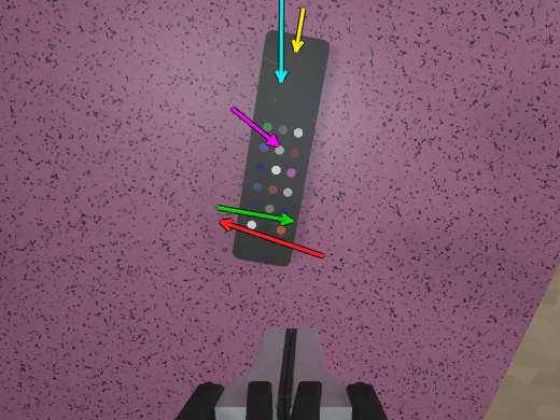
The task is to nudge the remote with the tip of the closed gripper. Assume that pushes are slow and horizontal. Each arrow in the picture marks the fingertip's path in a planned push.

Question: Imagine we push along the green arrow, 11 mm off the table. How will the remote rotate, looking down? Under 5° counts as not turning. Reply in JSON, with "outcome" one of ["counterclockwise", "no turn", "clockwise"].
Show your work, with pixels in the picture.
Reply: The push goes from (218, 207) to (291, 220).
In the picture, it goes mostly right.
The center of mass is at (279, 153).
The push's line passes below the center of mass.
Pushing right, below the center of mass, turns it counterclockwise.
Answer: {"outcome": "counterclockwise"}
